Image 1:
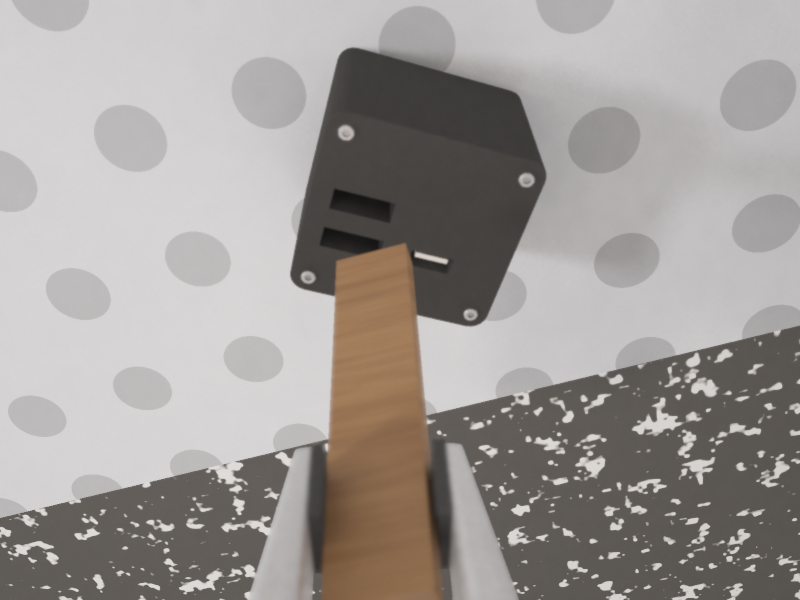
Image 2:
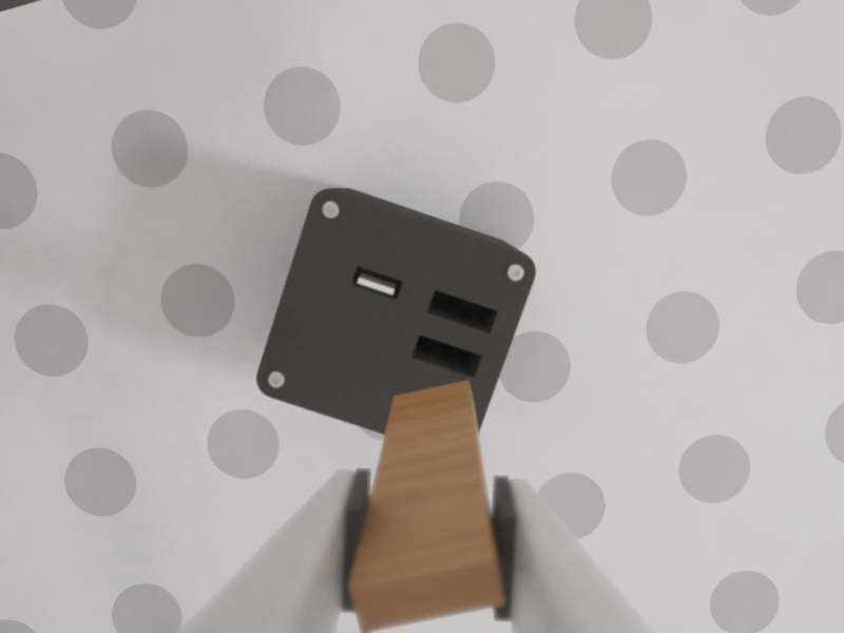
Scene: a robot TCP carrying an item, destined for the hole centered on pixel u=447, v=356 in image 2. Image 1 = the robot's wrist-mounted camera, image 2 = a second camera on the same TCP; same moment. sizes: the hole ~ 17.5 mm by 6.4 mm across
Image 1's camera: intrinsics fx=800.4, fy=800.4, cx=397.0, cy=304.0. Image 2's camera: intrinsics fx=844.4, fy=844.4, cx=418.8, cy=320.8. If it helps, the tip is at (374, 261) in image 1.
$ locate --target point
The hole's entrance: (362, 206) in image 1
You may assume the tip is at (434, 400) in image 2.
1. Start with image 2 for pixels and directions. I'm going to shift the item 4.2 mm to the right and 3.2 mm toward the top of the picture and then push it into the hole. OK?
Not yet. Roll the item 32° clockwise, as seen from its rear end. Then make that move, and guide it straight in.
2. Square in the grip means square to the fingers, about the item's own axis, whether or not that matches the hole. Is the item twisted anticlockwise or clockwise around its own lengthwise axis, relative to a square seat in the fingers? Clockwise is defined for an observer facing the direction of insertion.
anticlockwise
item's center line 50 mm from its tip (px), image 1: (378, 405)
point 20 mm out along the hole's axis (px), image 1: (360, 243)
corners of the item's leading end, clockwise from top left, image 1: (336, 260), (405, 242), (412, 263), (344, 280)
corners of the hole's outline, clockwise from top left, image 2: (419, 334), (482, 355), (474, 378), (411, 357)
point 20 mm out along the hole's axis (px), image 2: (450, 373)
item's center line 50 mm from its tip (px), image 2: (431, 473)
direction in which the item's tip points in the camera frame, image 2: [0.03, -0.15, 0.99]
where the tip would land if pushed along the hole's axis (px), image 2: (431, 368)
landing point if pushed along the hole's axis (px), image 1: (376, 195)
